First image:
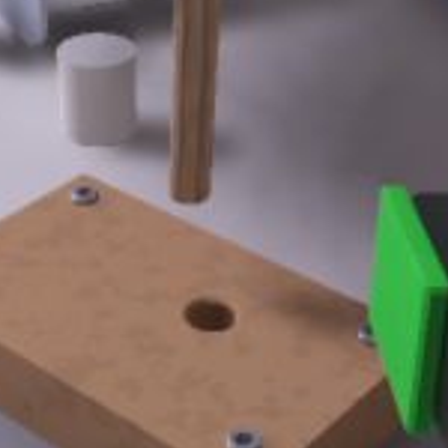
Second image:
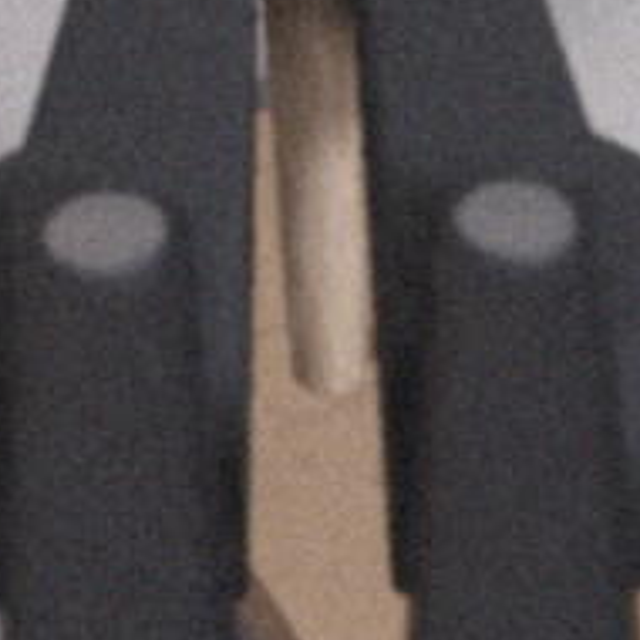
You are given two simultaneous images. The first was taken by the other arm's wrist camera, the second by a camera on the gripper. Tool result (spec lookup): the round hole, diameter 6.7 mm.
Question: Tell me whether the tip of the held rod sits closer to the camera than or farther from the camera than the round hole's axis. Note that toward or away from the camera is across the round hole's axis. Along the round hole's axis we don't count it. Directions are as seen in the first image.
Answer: Farther
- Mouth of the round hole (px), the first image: (211, 314)
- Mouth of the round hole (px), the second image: (328, 344)
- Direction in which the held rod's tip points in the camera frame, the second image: [0.02, 0.72, 0.69]
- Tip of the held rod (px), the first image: (188, 193)
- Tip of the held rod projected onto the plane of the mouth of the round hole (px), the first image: (187, 272)
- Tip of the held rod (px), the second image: (327, 362)
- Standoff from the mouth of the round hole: 13 mm
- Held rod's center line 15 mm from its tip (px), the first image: (193, 96)
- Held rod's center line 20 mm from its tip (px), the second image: (317, 188)
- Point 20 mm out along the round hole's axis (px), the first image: (215, 188)
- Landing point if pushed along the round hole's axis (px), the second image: (330, 454)
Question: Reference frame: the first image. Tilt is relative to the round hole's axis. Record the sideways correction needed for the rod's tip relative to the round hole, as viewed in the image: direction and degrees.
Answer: Right, 2°
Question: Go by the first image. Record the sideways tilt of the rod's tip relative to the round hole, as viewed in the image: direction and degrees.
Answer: Left, 2°
